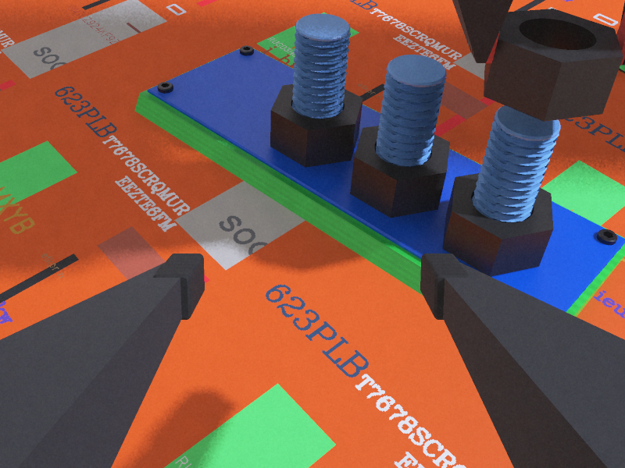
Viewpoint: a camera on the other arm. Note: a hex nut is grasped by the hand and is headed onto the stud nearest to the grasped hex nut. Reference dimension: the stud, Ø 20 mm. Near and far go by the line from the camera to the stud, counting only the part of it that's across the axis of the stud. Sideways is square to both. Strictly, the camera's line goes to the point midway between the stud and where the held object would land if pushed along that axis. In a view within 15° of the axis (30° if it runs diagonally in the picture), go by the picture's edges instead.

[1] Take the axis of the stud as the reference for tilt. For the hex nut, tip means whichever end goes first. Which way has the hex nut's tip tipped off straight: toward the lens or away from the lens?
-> Toward the lens, by 3.2°.
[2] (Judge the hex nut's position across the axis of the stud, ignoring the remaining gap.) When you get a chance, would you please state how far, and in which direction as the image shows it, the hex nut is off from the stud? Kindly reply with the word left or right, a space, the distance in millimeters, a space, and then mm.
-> right 0.9 mm
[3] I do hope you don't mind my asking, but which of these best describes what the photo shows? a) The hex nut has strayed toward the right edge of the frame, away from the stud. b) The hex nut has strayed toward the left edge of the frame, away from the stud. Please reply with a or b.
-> a
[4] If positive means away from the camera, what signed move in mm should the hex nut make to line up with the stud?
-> +1.5 mm
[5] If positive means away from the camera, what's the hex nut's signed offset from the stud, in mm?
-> -1.5 mm
